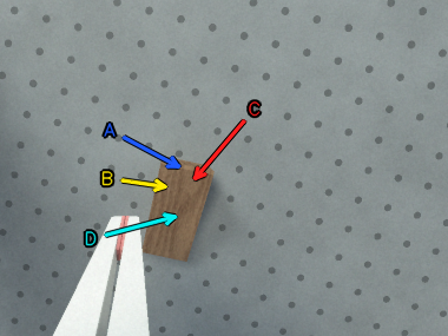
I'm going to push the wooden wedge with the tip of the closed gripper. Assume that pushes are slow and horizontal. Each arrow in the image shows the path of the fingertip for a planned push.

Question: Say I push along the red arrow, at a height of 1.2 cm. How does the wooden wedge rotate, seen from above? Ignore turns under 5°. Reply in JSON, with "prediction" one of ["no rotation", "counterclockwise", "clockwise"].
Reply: {"prediction": "no rotation"}
